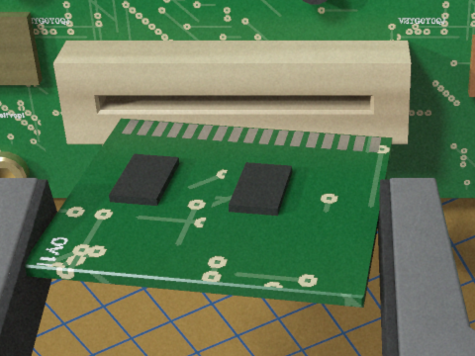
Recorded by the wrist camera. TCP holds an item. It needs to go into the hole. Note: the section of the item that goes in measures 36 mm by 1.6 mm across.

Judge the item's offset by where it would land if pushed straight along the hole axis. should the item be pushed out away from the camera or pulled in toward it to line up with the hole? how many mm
pulled in toward the camera, 1 mm
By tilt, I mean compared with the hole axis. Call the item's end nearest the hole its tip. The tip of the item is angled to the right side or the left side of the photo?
It is angled to the right side.
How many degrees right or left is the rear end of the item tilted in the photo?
8° left.
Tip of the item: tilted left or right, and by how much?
Right by 8°
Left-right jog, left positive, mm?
3 mm
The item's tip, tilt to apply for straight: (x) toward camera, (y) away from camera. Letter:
y
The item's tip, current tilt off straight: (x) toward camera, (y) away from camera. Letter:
x
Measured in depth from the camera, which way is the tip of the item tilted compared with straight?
Toward the camera
